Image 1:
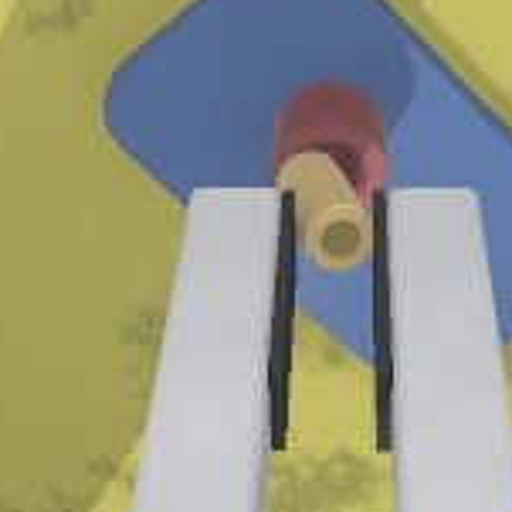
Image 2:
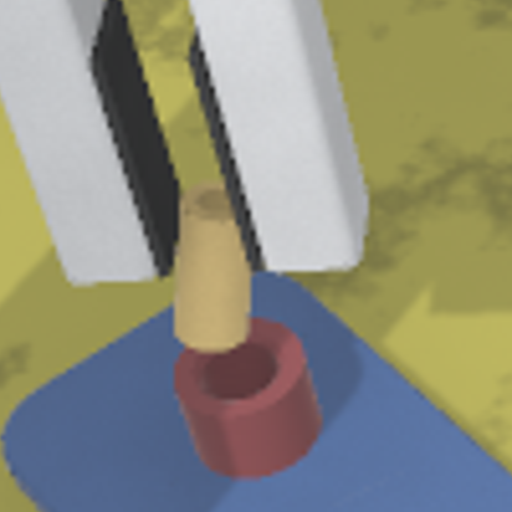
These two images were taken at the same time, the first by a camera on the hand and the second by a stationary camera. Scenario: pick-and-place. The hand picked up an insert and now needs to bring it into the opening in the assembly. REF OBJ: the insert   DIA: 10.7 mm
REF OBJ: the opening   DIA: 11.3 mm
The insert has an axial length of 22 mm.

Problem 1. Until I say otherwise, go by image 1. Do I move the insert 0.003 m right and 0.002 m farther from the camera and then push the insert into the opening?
No. Tilt the insert's rear end 13 degrees left and 12 degrees farther from the camera, pivoting on its leading end. Then make that move, and slide it straight in.
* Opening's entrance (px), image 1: [328, 173]
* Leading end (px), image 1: [309, 182]
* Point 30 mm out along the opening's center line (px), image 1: [325, 285]
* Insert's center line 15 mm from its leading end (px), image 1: [329, 219]
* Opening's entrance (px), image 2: [238, 366]
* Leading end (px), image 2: [210, 328]
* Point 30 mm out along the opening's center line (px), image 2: [192, 218]
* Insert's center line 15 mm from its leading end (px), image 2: [216, 243]
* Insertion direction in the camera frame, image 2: [0.14, 0.72, 0.68]
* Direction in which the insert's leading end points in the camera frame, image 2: [-0.11, 0.83, 0.55]
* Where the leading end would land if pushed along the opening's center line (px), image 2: [219, 356]
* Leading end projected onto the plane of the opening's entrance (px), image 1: [310, 162]
